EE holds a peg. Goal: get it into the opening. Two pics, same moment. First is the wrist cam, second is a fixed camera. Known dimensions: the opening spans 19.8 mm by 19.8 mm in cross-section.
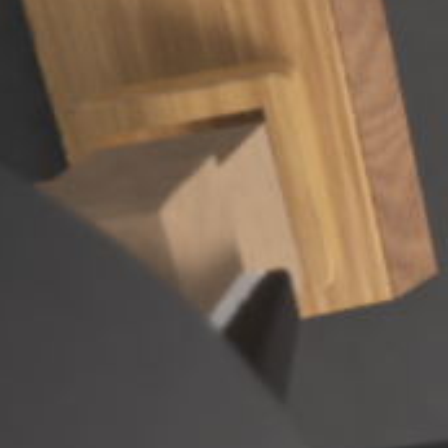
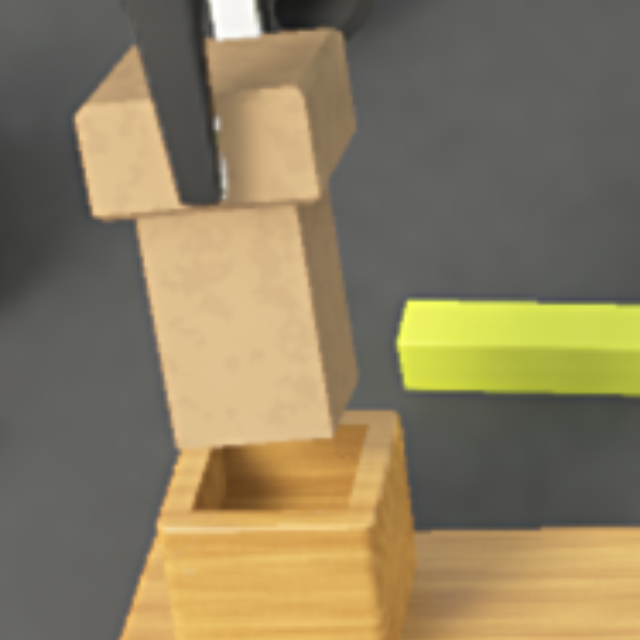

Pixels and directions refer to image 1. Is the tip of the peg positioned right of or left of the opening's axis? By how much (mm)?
right, 1.3 mm
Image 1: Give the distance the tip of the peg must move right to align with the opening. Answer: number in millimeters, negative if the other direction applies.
-1.3
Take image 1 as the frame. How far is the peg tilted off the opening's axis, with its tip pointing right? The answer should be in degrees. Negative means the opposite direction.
+9
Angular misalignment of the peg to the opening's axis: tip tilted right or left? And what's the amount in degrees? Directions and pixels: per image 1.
right, 9°
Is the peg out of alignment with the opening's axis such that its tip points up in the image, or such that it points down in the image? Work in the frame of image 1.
up
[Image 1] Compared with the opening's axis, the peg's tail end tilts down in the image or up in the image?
down
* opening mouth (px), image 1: (200,202)
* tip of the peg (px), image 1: (202,216)
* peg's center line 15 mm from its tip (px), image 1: (163,259)
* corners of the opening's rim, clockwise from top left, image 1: (96,138), (263,107), (300,263), (139,295)
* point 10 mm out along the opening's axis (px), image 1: (190,219)
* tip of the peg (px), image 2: (269,413)
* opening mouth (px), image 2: (281,467)
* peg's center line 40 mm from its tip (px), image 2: (218,107)
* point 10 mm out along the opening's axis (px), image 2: (271,400)
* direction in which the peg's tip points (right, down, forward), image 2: [0.11, 0.93, 0.35]
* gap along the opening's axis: 8.9 mm
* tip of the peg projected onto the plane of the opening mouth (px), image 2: (278,472)
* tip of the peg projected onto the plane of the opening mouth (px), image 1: (211,201)
